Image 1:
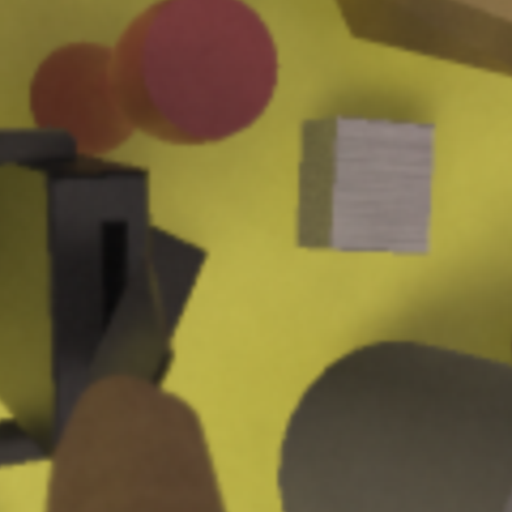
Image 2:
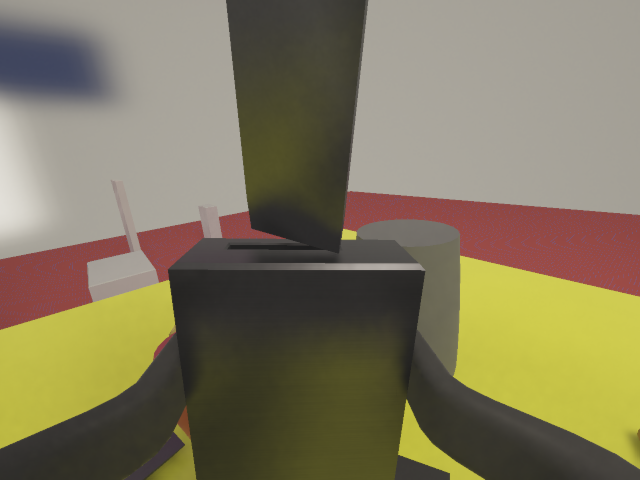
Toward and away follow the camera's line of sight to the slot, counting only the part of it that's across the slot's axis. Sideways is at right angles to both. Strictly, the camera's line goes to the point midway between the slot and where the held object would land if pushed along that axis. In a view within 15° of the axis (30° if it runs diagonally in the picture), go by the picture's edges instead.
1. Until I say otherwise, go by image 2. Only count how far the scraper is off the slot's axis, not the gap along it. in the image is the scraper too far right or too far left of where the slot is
too far right

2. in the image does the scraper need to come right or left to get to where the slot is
left

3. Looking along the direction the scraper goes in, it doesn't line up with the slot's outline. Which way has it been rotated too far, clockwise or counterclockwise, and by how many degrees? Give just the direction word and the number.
clockwise 26

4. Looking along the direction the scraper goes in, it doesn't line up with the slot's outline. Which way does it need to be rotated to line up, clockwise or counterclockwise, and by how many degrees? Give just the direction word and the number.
counterclockwise 26

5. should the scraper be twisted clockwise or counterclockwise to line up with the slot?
counterclockwise

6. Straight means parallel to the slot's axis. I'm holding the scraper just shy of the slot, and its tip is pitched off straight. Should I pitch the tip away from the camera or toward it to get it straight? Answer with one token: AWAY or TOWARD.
TOWARD
